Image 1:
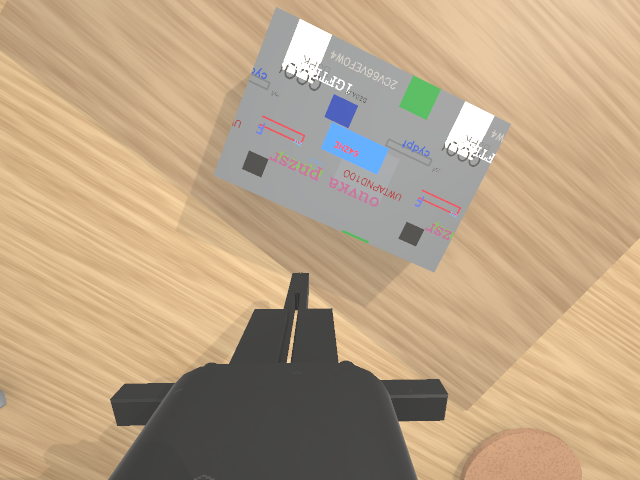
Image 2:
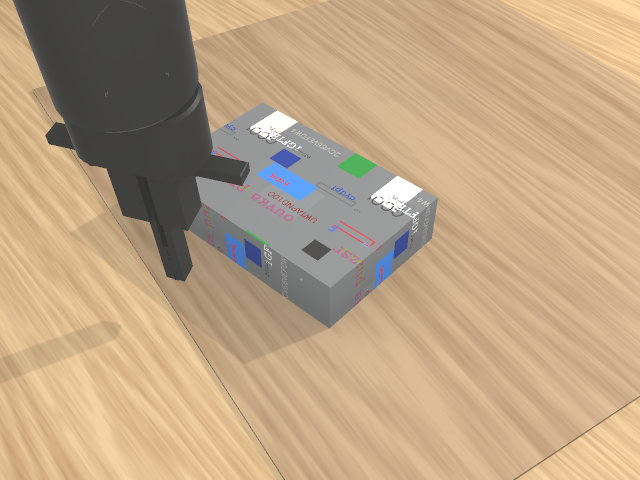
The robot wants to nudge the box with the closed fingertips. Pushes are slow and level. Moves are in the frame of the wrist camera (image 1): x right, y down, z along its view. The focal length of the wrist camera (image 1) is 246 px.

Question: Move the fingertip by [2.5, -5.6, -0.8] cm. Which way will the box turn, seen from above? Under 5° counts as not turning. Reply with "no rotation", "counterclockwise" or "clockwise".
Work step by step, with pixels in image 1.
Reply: The push goes from [301, 280] to [344, 183].
In image 1, it goes mostly up.
The center of mass is at [356, 155].
The push's line passes through the center of mass.
Pushing up, through the center of mass, slides it with almost no turn.
Answer: no rotation

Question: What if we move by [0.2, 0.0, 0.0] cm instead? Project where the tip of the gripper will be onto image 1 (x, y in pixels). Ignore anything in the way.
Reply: [304, 280]

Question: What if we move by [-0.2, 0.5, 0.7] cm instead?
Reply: [298, 285]

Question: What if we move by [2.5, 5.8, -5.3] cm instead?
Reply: [354, 454]

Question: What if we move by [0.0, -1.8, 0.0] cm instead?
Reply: [301, 250]

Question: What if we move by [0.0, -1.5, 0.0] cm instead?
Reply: [301, 254]

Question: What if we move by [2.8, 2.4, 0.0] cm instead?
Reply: [347, 321]
